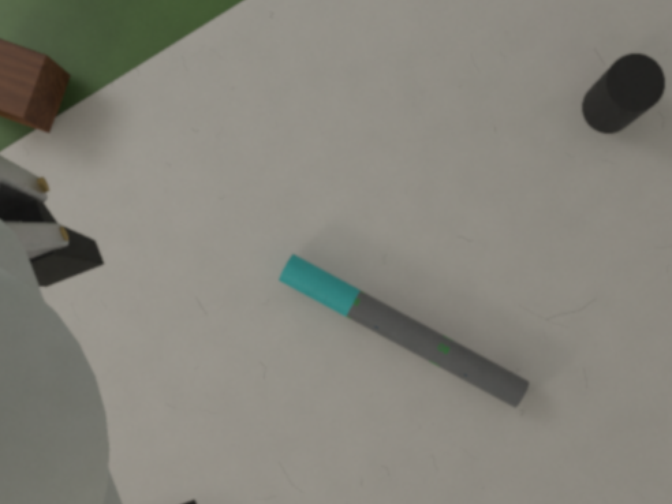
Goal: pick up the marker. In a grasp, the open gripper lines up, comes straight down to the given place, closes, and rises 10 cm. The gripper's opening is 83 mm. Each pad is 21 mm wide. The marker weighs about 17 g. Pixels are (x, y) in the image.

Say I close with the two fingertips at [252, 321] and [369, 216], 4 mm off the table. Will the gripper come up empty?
No.
